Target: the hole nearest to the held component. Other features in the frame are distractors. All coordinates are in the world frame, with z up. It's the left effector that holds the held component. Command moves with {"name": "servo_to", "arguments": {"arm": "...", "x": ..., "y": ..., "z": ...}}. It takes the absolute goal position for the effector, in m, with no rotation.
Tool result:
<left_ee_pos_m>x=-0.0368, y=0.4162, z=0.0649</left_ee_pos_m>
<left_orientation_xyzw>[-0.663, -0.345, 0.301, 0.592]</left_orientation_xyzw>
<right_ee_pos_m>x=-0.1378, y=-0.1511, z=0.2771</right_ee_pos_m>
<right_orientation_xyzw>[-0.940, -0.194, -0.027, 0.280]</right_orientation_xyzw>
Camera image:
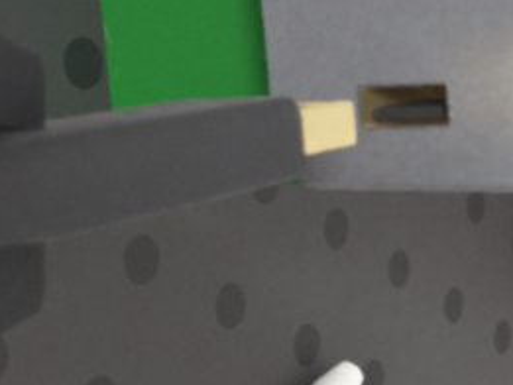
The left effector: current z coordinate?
0.0649
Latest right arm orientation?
[-0.940, -0.194, -0.027, 0.280]
